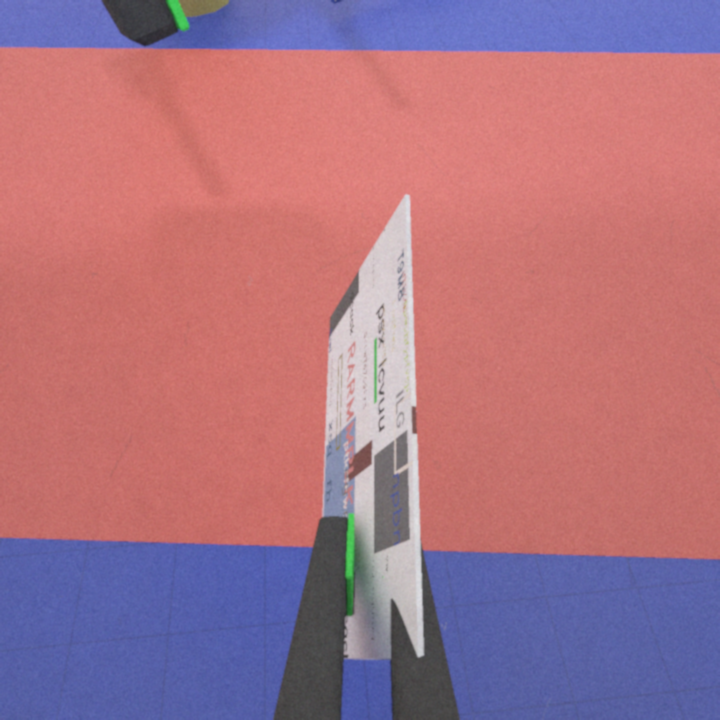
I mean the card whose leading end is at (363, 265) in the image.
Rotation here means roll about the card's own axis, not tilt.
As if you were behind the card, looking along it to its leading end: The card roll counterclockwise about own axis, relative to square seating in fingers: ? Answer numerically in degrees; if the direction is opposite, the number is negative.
-20
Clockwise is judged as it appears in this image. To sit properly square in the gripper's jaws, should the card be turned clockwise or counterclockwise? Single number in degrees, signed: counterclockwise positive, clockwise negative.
20
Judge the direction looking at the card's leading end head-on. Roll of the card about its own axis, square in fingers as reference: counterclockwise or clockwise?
Counterclockwise
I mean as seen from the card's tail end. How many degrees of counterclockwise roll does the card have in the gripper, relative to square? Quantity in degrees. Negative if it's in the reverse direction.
-20
